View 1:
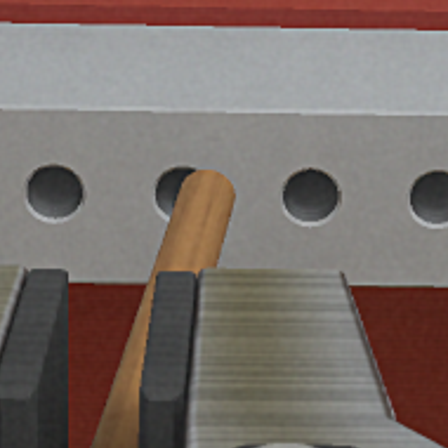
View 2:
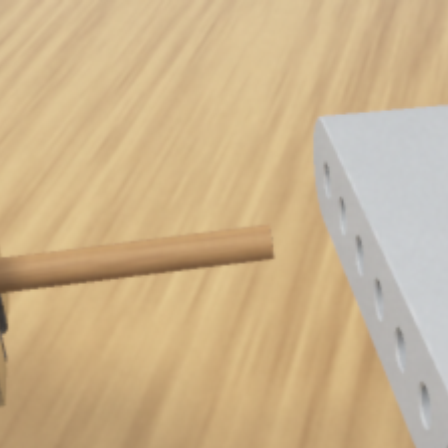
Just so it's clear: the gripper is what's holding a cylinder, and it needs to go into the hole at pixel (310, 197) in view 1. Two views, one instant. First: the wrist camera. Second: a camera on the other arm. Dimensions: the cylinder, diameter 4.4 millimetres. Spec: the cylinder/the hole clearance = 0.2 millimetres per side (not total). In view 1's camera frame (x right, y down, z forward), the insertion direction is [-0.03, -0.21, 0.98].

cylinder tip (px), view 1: (207, 194)
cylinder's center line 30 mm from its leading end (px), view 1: (140, 411)
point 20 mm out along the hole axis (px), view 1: (315, 299)
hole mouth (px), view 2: (378, 299)
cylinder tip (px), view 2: (272, 241)
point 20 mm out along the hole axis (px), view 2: (220, 318)
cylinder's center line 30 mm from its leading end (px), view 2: (36, 271)
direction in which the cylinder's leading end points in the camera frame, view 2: [0.99, -0.13, 0.01]
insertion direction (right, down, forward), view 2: [0.98, -0.13, 0.15]
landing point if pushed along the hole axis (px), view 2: (364, 231)
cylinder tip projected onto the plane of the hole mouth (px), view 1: (212, 141)
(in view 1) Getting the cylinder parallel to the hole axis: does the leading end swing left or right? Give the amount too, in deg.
left, 6°
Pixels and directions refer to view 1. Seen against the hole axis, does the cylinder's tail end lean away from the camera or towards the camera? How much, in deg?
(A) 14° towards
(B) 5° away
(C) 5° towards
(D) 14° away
B
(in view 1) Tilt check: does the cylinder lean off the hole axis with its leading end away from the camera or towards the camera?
towards
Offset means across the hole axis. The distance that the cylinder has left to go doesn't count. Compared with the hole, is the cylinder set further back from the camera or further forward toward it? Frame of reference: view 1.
Further forward
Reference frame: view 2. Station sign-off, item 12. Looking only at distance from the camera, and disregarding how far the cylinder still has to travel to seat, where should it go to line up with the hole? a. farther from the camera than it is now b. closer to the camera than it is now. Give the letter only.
b
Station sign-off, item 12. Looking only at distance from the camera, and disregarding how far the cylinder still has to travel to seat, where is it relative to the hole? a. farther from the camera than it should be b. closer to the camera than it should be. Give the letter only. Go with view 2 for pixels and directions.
a
